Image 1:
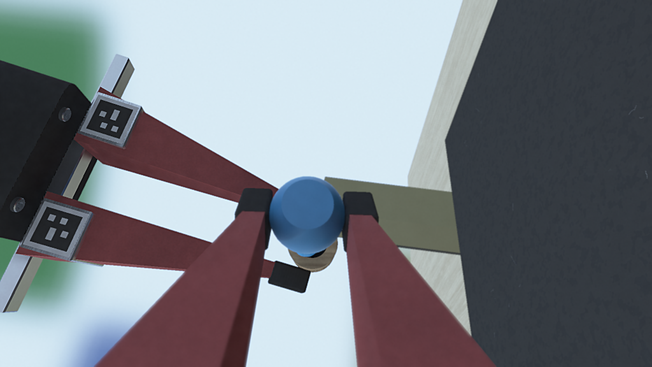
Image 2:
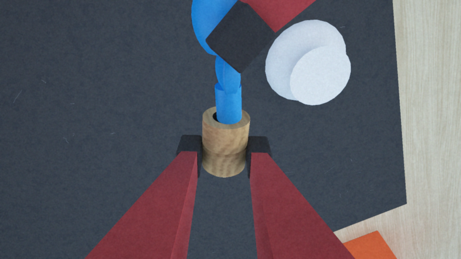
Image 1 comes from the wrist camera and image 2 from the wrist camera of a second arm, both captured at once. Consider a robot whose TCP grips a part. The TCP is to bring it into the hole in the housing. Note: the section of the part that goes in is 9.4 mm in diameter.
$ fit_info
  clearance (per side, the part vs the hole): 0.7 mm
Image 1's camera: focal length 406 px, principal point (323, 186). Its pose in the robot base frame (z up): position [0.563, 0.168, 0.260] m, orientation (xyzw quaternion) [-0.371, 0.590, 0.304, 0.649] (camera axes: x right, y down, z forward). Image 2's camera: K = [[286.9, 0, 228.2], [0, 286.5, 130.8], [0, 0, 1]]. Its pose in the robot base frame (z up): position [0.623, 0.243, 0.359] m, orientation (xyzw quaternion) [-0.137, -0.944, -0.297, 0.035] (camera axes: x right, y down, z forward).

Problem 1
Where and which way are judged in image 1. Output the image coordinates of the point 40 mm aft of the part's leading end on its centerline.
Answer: (307, 211)
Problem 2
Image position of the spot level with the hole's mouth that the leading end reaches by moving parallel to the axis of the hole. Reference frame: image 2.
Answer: (229, 119)
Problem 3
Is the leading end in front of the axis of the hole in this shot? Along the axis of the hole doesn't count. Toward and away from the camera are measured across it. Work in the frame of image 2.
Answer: Yes
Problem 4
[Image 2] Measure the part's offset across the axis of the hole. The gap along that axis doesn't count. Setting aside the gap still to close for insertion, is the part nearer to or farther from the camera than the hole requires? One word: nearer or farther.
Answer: nearer
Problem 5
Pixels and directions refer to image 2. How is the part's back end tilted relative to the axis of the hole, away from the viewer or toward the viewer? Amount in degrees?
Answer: 0.0°
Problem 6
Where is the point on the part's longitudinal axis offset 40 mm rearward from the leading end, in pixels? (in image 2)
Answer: (224, 3)
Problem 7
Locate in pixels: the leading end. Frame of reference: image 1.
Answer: (306, 244)
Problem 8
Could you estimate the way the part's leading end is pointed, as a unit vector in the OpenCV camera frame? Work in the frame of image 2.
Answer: [0.04, 0.84, 0.54]
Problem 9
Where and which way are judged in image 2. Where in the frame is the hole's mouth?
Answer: (226, 116)
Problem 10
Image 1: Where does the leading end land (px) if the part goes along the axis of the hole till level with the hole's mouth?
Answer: (306, 244)
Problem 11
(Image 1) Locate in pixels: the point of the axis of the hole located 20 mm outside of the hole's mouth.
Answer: (312, 234)
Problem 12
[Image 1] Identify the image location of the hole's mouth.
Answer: (312, 242)
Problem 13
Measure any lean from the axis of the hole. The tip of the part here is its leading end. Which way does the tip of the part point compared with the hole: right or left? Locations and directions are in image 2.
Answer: Right
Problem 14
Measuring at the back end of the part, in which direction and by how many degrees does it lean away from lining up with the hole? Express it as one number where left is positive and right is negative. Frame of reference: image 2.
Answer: +5.6°
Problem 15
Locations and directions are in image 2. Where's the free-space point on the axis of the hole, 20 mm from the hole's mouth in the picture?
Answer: (229, 66)
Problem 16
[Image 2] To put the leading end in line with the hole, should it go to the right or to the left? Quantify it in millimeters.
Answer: Left, 1.1 mm
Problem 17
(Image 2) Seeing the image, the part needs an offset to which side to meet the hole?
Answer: The left
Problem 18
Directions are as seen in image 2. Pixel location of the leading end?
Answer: (229, 118)
